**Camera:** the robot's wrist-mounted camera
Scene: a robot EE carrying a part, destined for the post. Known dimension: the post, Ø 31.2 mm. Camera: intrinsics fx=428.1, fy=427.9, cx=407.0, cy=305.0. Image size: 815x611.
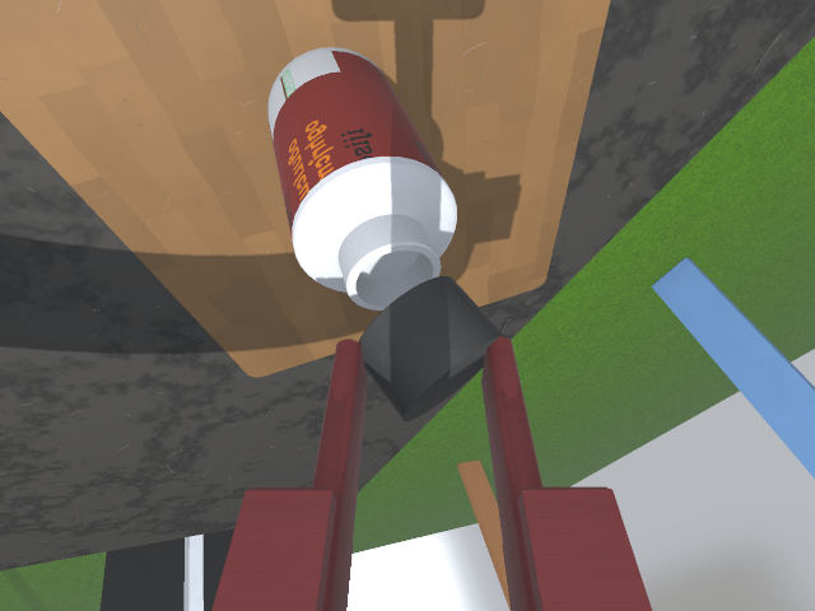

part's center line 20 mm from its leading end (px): (448, 370)
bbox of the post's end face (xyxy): [349, 244, 439, 310]
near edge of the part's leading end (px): (402, 294)
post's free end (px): (395, 280)
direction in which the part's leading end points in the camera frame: [-0.60, -0.72, 0.35]
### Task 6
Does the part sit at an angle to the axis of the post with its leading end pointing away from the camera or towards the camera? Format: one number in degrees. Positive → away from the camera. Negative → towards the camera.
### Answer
-14
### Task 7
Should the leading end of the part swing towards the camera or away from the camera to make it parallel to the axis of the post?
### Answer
away
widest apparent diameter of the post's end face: 94 px
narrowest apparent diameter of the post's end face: 60 px
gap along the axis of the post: 13.4 mm
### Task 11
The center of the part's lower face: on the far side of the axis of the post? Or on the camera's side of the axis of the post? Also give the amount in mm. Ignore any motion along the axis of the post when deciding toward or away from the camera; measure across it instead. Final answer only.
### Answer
far side, 3.4 mm
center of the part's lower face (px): (406, 319)
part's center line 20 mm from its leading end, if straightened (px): (427, 375)
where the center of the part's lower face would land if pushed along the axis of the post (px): (394, 287)
